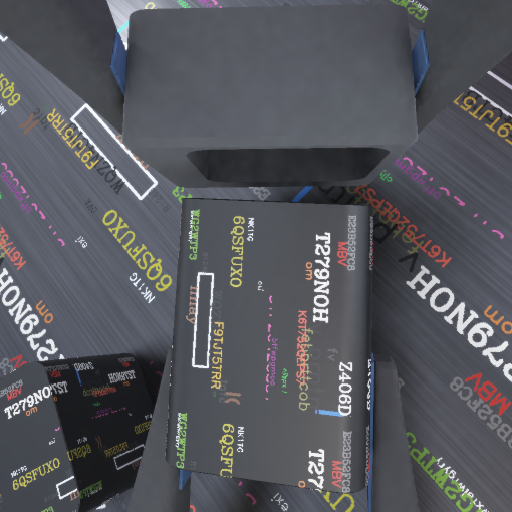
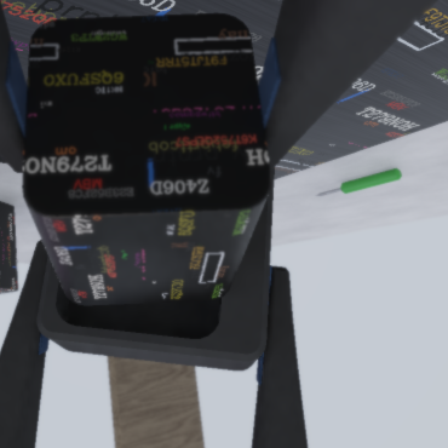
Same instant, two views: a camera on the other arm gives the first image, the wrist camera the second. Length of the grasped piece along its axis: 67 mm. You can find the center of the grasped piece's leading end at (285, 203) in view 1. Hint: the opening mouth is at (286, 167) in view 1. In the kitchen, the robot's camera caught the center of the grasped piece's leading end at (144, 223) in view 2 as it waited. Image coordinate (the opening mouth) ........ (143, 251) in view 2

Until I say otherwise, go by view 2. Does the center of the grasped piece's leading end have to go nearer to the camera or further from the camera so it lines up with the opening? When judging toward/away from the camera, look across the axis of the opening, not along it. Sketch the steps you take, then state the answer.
View 2: leading end at (144, 223), opening at (143, 251)
View 1: leading end at (285, 203), opening at (286, 167)
Let g be the gap along the axis, d the offset away from view 2's camera, and s the offset to the right in view 2
s ≈ 2.4 mm
In view 2 it looks 8.5 mm out along the axis: 0.28 g + 0.96 d - 0.02 s = 8.5
In view 1 it looks 11.1 mm out along the axis: 0.98 g + 0.17 d + 0.06 s = 11.1
Solving: g = 10.1 mm, d = 5.9 mm
Answer: nearer
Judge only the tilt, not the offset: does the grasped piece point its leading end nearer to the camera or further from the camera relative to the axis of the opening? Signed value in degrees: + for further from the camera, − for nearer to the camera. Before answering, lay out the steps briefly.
If it were straight, the grasped piece would be seen about 19° from end-on
It's seen about 23° from end-on
Its rear end leans 23 - 19 = 4° further from the camera, so its leading end points nearer to the camera
Answer: -4
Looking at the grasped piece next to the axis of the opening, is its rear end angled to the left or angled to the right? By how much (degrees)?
right, 5°
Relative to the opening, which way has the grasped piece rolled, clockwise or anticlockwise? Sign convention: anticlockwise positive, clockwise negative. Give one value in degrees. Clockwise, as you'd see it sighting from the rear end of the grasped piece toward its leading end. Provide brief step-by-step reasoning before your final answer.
Across its leading end, its midline runs from (63, 226) to (226, 220)
Matched to the opening, that would run from (64, 214) to (226, 232)
So it's rolled about 9° anticlockwise
Answer: 9
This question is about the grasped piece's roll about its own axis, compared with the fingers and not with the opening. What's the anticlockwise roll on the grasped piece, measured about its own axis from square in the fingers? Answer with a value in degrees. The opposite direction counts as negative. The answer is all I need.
2
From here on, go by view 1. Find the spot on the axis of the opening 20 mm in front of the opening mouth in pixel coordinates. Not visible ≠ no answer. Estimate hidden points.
(287, 235)
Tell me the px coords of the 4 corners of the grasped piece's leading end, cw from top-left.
(174, 196), (374, 204), (371, 209), (225, 203)
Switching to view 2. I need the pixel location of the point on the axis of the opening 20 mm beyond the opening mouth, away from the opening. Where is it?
(139, 233)
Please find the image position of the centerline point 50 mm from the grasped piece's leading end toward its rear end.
(143, 145)
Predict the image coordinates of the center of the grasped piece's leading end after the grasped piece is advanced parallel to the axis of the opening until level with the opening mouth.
(146, 233)
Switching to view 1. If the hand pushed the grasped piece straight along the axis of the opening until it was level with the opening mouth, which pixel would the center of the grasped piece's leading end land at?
(285, 171)
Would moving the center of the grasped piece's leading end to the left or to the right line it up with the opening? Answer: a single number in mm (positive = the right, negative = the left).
0.4
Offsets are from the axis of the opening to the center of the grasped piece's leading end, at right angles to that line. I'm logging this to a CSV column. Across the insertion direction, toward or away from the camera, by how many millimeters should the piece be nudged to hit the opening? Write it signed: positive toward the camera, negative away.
6.4
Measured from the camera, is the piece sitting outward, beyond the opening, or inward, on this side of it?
Outward
